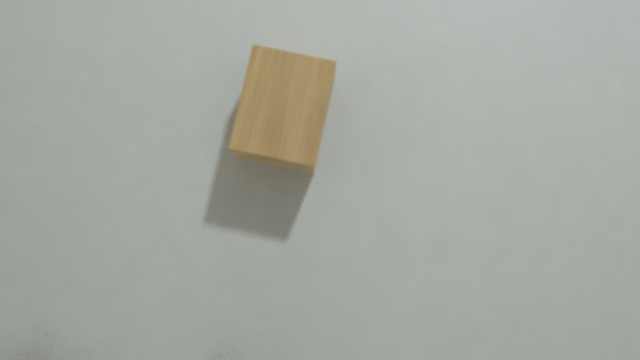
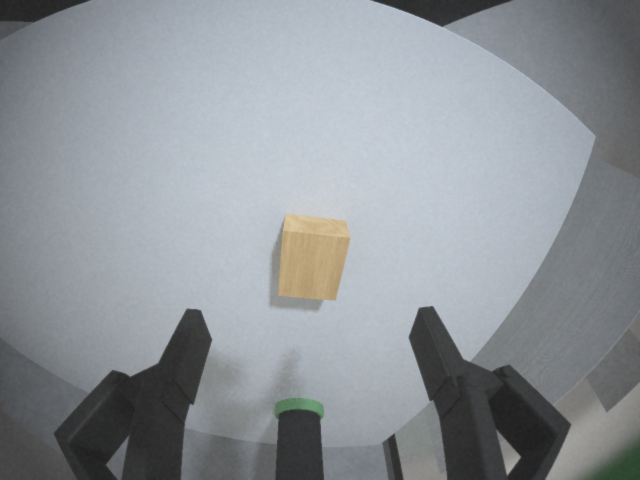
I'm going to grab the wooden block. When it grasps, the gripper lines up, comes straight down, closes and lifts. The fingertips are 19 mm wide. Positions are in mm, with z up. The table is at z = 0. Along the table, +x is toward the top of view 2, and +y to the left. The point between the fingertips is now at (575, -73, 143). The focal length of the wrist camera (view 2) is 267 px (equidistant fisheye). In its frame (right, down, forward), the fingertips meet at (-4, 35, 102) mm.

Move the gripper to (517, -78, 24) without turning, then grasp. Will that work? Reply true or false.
true

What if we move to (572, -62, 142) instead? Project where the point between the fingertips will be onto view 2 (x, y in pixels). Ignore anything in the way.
(284, 331)

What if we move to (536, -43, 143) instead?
(252, 376)
